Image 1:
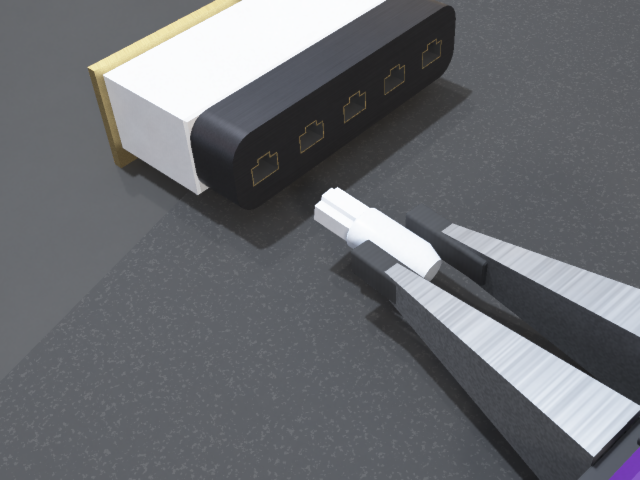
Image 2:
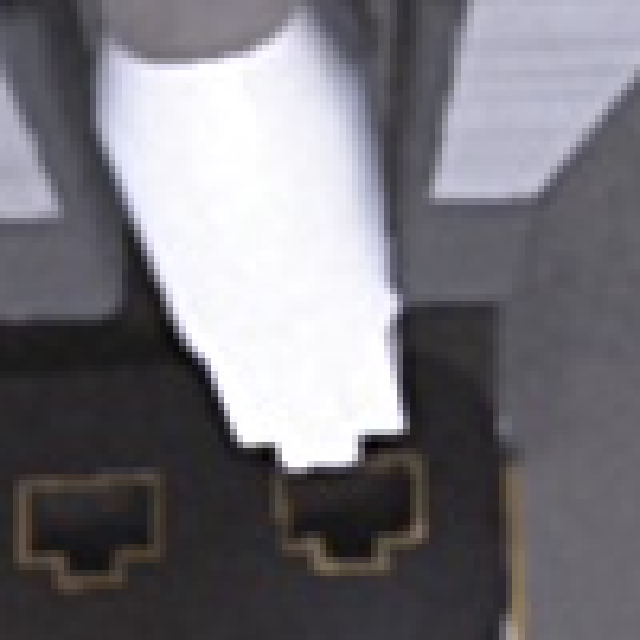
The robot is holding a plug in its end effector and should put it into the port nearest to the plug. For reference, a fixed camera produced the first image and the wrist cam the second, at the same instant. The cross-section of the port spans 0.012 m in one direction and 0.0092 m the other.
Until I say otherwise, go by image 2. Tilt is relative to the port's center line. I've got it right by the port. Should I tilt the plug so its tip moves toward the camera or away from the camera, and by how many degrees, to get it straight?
Tip away from the camera, 9°

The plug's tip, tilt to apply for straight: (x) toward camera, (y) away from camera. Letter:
y
